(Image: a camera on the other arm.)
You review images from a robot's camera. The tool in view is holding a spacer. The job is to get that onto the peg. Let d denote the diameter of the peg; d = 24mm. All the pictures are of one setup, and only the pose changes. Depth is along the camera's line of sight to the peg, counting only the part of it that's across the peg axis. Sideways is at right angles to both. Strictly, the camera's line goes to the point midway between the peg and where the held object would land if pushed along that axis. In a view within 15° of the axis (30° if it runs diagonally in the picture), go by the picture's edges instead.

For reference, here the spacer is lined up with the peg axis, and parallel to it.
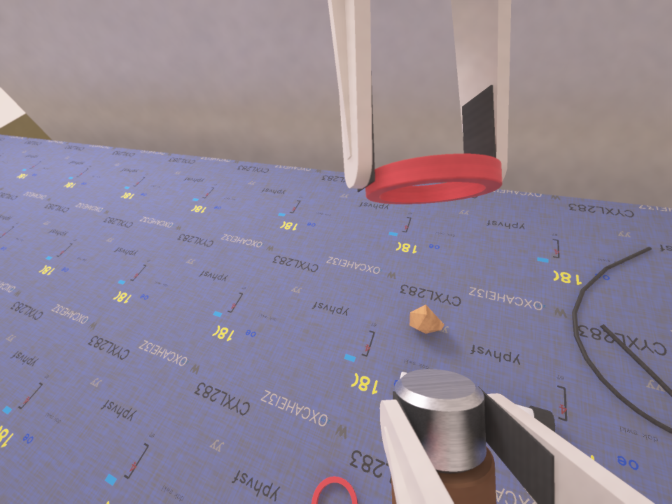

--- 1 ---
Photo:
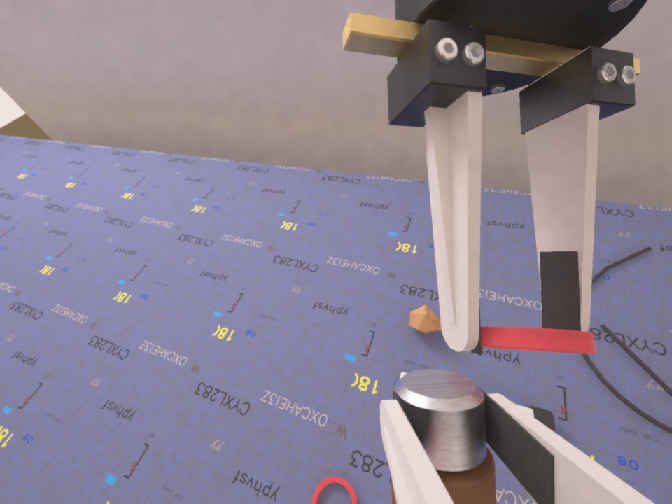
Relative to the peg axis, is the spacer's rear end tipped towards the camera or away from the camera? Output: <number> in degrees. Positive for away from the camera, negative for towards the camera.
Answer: +16.9

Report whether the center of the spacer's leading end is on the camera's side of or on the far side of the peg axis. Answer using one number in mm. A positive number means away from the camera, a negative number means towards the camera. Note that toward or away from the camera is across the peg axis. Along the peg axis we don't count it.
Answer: +21

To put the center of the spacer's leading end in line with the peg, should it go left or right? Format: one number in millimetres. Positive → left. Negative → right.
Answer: +23
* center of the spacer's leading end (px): (521, 349)
